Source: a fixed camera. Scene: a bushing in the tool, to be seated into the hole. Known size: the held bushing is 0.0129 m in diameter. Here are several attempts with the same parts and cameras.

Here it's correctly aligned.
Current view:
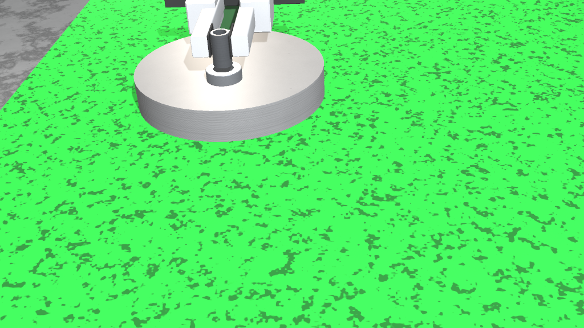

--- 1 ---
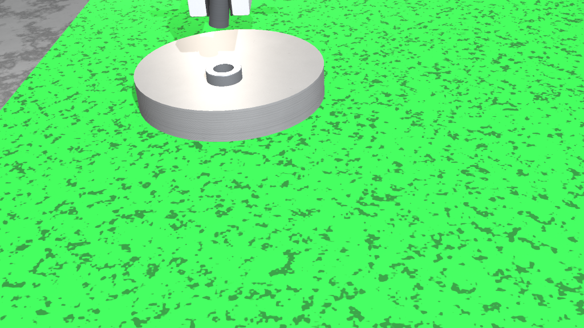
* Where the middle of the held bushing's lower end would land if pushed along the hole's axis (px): [223, 68]
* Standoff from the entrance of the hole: 30.8 mm

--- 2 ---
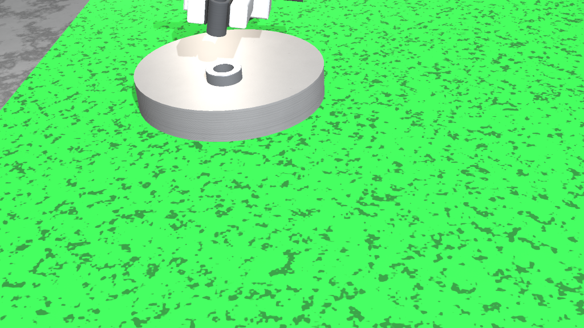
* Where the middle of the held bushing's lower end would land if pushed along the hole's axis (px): [220, 69]
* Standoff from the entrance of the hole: 26.4 mm

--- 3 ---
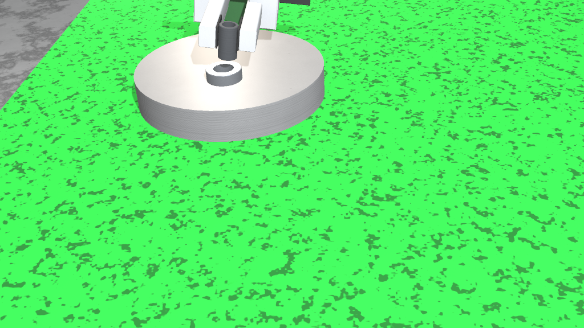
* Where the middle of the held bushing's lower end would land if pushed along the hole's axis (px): [228, 65]
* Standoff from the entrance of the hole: 6.7 mm
